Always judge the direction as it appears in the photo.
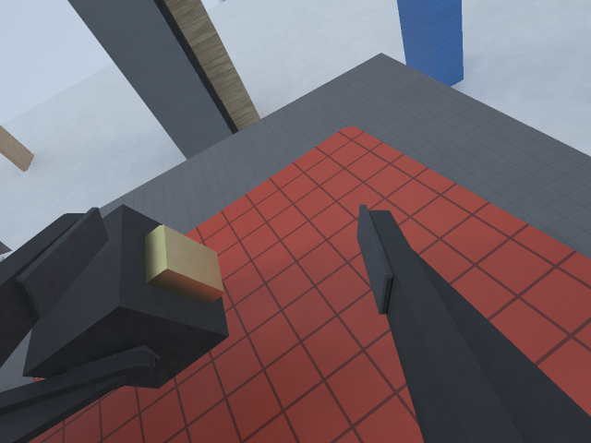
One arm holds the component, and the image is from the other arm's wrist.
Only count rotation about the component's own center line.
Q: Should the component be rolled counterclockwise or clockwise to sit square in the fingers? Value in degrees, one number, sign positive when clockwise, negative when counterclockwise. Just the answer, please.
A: +7
